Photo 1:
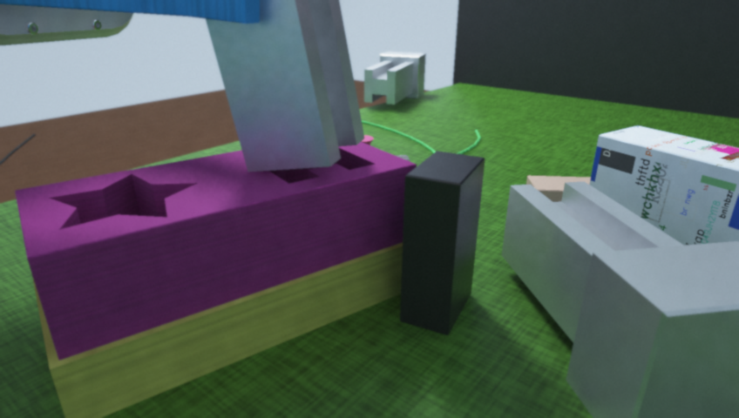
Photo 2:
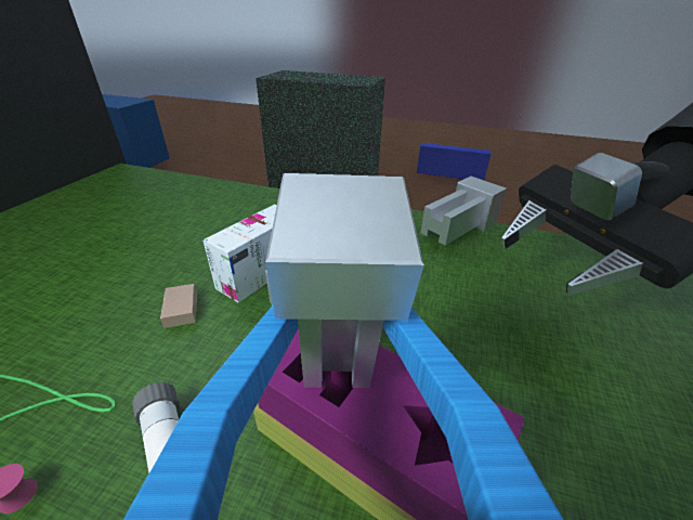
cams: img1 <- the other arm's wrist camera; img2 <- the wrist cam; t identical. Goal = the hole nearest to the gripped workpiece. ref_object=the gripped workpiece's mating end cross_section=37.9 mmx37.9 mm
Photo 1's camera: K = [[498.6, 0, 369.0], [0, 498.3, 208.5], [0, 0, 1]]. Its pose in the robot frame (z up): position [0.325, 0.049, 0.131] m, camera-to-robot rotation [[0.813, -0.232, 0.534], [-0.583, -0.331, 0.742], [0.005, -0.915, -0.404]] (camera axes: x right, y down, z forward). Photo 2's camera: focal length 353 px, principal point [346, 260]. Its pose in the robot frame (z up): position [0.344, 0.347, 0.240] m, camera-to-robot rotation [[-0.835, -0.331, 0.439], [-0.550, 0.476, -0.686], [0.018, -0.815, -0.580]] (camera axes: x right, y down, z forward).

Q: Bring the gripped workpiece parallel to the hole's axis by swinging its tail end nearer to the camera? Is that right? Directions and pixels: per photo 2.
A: No
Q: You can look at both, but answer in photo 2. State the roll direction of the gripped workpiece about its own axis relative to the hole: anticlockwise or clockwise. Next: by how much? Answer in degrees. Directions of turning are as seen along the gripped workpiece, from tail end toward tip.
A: Anticlockwise, 35°
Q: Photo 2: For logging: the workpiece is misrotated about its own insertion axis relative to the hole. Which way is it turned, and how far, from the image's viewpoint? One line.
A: counterclockwise 35 degrees
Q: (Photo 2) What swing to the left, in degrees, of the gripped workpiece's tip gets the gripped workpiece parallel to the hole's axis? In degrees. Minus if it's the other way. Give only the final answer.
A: -1
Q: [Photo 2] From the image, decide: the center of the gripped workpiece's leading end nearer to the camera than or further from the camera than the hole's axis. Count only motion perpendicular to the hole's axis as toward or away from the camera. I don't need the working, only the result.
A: Further
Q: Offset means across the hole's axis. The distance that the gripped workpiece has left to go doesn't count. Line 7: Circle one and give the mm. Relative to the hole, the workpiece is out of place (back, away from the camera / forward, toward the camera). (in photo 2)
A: Back, away from the camera, 1.8 mm
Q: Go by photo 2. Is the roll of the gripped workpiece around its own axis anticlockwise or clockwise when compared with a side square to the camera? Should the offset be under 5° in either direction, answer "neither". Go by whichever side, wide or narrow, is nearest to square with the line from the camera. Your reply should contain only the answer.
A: neither
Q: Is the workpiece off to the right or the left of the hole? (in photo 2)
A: It's off to the right.
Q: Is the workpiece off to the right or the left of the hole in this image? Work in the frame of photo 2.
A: The right
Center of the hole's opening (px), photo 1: [309, 160]
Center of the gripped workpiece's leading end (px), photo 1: [308, 154]
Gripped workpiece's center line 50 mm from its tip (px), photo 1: [280, 32]
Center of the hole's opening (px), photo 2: [330, 364]
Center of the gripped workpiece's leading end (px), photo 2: [337, 357]
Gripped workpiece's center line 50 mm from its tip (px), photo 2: [339, 309]
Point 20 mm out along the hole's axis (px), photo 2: [329, 342]
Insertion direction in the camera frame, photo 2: [-0.02, 0.81, 0.58]
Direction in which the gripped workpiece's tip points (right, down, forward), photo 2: [-0.05, 0.69, 0.72]
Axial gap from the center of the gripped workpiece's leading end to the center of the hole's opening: 4.0 mm
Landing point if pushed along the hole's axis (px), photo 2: [337, 362]
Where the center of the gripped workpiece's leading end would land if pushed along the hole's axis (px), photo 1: [309, 163]
